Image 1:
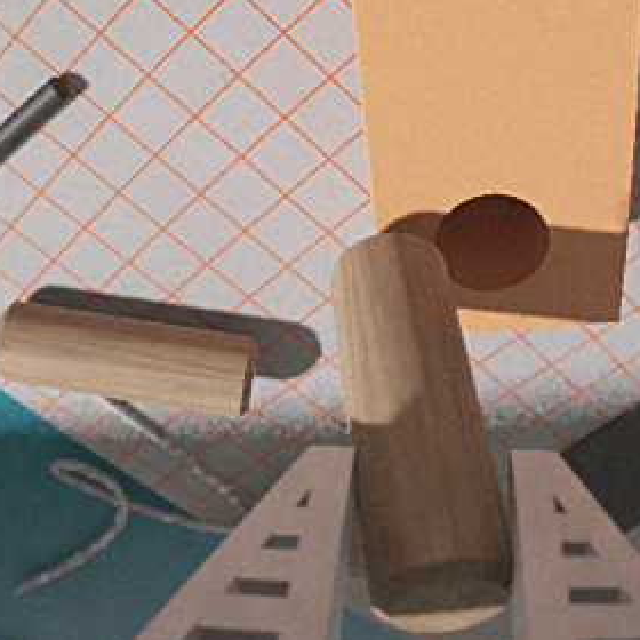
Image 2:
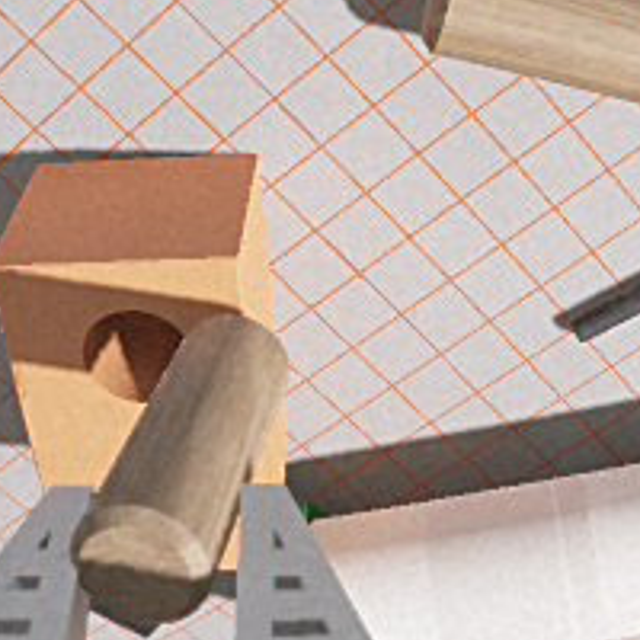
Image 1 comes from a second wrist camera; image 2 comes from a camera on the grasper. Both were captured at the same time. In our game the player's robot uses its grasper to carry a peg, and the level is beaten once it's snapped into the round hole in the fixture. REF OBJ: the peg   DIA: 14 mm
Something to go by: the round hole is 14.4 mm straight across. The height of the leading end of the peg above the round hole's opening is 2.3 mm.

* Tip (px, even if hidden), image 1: (387, 268)
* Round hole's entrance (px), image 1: (491, 244)
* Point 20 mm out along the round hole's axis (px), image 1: (511, 349)
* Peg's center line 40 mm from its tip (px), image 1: (440, 565)
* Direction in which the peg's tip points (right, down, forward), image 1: [-0.13, -0.71, 0.69]
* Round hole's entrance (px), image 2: (137, 357)
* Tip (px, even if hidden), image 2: (236, 360)
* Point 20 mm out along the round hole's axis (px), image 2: (109, 460)
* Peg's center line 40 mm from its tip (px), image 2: (148, 548)
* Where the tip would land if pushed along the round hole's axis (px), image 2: (238, 349)
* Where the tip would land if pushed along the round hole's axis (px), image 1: (386, 257)
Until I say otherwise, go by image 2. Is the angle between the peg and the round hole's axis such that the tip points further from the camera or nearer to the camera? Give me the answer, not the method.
Further
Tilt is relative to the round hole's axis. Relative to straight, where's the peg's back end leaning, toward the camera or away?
It's leaning toward the camera.
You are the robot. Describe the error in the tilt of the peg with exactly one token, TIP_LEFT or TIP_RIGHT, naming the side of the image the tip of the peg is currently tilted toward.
TIP_RIGHT
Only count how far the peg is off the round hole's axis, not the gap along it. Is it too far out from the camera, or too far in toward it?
Too far in toward the camera, 4.7 mm.
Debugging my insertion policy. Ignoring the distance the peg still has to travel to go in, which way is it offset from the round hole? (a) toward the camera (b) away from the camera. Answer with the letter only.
a
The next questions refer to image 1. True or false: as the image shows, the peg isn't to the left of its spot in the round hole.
False
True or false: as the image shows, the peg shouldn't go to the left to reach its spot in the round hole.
True
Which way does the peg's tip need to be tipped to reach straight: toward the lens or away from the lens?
Away from the lens, by 9.3°.
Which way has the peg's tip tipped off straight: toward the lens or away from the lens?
Toward the lens, by 9.3°.
